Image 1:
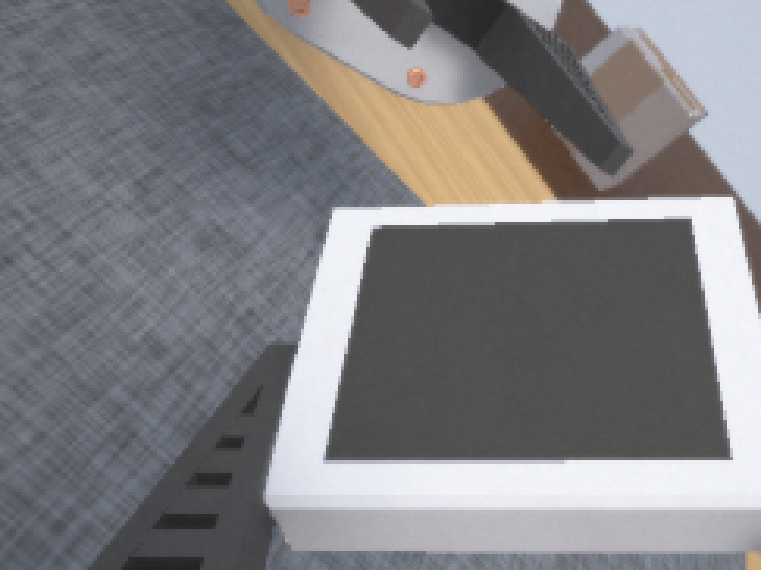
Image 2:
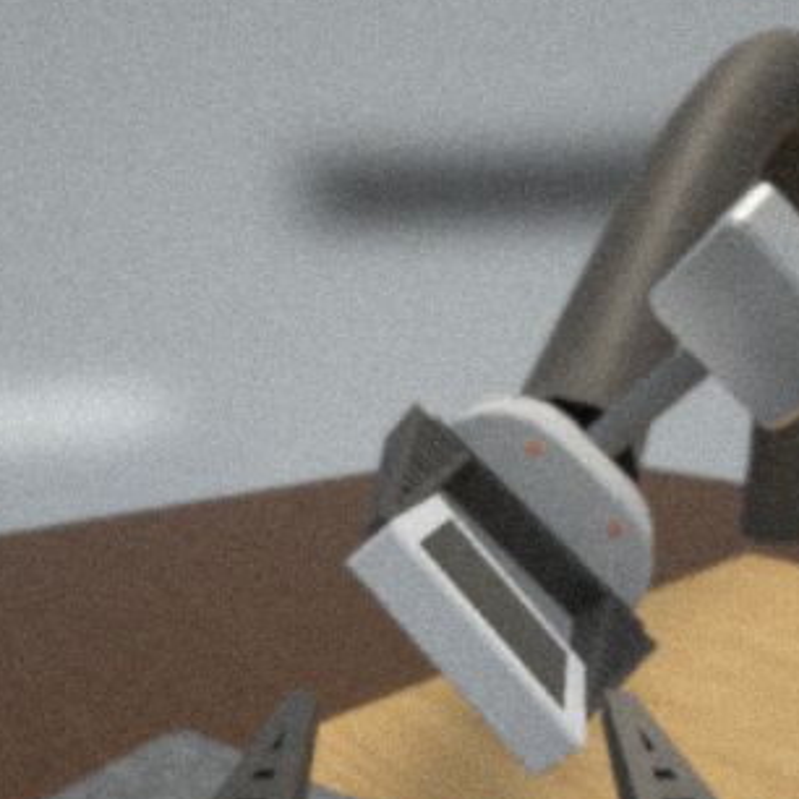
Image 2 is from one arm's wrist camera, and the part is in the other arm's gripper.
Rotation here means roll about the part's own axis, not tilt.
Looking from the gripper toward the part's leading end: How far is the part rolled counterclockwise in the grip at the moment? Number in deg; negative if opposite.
4
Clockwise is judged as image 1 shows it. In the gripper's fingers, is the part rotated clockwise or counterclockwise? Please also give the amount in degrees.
4 degrees counterclockwise
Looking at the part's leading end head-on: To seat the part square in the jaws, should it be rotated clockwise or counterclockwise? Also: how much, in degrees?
4 degrees counterclockwise
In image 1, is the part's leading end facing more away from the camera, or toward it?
Away
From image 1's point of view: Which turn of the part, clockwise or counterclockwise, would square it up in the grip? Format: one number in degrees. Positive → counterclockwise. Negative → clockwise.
-4
